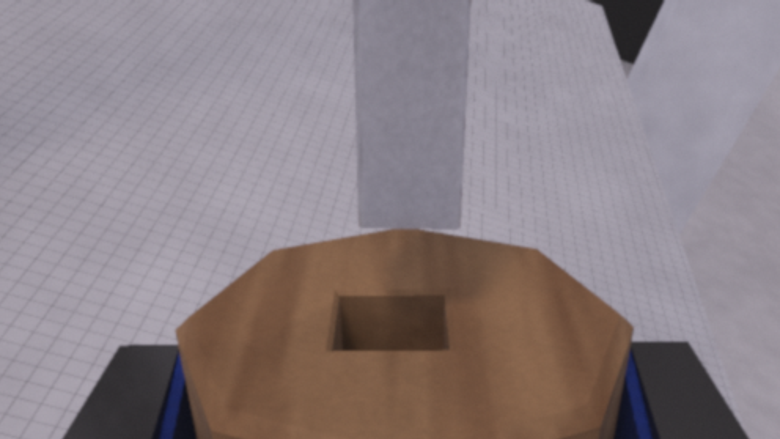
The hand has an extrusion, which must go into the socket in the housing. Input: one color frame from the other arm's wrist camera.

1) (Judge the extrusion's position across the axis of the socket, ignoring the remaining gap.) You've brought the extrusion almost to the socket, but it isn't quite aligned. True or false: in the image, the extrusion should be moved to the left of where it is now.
True
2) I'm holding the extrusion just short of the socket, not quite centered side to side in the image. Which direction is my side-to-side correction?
Leftward.
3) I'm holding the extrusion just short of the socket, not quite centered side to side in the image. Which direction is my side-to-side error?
Rightward.
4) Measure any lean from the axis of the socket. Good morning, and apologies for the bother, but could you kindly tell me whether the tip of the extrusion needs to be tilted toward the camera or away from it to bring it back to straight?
Away
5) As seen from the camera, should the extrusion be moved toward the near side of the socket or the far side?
near
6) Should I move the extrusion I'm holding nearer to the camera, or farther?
I should move it nearer.
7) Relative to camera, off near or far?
Far
